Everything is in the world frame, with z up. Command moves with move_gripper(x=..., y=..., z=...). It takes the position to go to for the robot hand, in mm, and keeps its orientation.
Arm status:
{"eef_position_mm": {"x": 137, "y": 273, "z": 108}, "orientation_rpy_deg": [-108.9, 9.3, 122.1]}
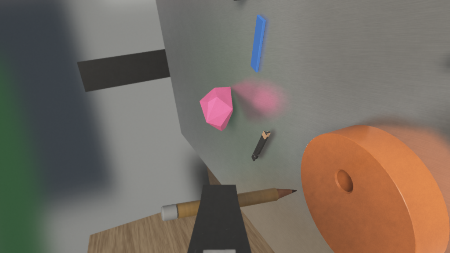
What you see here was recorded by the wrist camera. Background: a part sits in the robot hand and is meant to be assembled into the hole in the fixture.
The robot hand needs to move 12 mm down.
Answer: move_gripper(x=137, y=273, z=96)
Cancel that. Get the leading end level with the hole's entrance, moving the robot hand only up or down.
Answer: move_gripper(x=137, y=273, z=88)
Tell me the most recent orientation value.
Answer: [-108.9, 9.3, 122.1]
